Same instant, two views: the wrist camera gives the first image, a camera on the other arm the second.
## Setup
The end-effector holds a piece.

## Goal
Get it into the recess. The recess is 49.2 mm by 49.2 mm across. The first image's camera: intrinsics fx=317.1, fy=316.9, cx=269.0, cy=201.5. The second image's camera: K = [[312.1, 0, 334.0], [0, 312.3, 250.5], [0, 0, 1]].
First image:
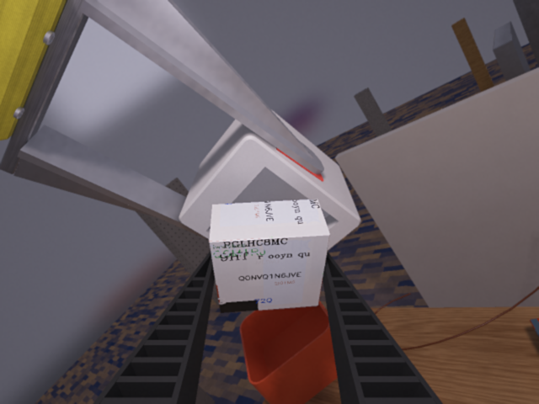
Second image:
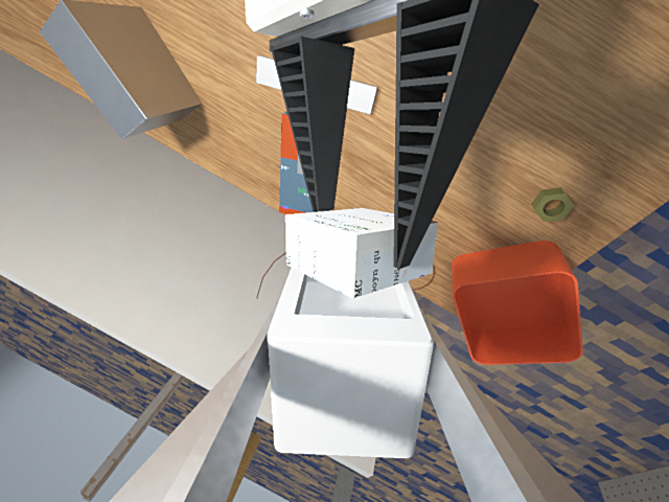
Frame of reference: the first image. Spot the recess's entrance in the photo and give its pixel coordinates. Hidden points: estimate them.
x=271, y=226
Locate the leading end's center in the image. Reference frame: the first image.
x=265, y=239
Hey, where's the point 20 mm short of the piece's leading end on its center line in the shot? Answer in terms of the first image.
x=269, y=271
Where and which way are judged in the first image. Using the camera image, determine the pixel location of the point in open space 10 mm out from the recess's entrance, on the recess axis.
x=271, y=238
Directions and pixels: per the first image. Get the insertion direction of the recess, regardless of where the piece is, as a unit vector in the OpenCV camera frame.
[0.00, -0.55, 0.83]
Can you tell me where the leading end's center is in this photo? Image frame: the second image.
x=357, y=269
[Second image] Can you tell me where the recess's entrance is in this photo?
x=352, y=287
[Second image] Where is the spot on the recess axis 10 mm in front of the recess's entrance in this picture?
x=353, y=268
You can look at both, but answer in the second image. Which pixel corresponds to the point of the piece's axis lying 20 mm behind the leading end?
x=359, y=226
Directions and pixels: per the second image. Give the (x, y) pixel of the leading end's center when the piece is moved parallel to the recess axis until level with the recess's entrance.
x=356, y=290
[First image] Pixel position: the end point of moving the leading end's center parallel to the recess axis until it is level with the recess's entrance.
x=266, y=225
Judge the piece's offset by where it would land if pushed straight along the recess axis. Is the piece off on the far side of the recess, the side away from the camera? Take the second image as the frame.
No
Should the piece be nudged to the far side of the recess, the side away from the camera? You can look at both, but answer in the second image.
Yes
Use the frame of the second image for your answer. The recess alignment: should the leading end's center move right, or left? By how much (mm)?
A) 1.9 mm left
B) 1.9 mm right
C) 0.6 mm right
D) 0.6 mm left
A
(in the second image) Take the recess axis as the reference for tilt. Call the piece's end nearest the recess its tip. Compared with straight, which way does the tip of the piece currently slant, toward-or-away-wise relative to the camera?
Toward the camera
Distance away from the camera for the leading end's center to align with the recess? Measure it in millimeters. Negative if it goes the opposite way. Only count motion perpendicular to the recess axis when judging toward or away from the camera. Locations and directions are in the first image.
0.1
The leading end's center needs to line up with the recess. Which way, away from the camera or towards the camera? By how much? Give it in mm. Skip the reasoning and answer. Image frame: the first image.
Away, 0.1 mm
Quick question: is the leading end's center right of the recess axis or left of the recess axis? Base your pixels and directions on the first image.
Left
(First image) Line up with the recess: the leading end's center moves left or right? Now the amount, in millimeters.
Right, 3.0 mm
